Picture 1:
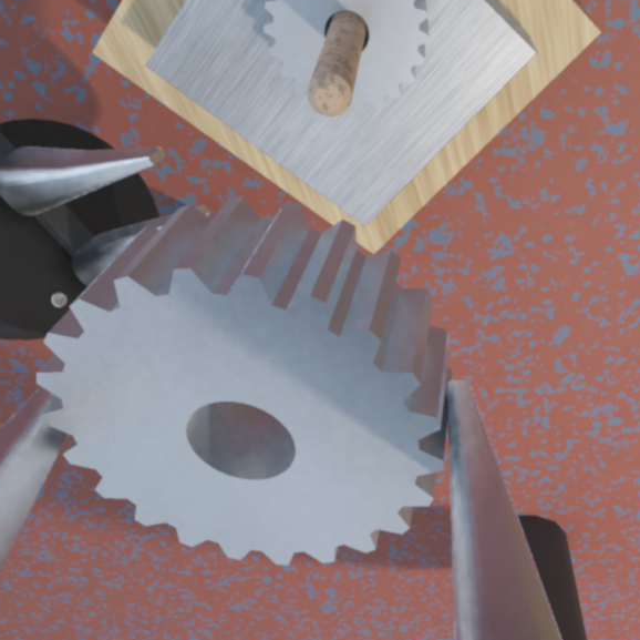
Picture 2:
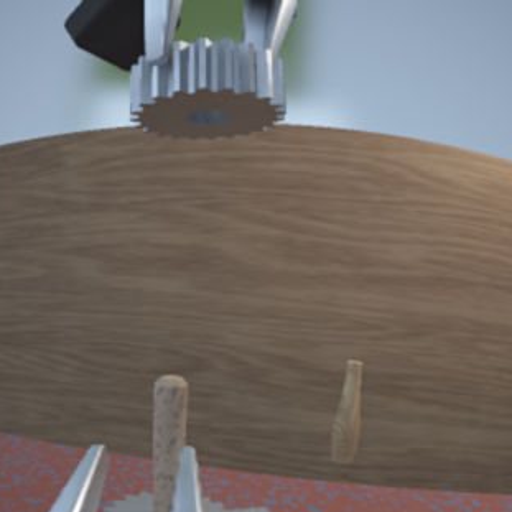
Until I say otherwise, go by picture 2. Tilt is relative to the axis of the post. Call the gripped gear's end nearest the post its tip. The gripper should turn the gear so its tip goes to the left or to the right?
So the tip goes to the left.
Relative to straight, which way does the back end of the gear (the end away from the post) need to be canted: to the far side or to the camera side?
Far side
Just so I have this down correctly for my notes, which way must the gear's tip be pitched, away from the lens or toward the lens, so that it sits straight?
Toward
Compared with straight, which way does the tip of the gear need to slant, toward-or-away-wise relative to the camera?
Toward the camera
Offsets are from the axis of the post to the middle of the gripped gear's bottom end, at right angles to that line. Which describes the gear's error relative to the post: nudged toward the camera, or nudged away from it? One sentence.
It's nudged toward the camera.
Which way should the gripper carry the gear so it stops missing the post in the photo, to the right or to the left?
It should carry it to the left.
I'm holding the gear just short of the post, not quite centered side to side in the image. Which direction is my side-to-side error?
Rightward.
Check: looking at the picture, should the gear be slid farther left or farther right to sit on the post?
Farther left
